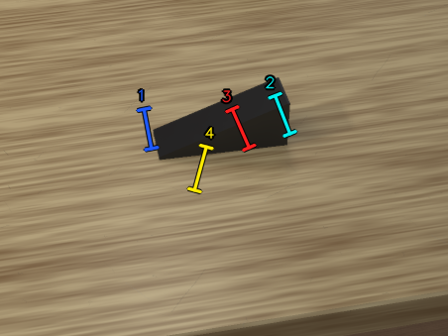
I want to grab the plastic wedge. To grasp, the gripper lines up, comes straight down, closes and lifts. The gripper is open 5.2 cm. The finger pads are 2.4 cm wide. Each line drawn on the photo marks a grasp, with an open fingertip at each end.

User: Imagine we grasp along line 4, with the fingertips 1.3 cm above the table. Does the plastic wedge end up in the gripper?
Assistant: No
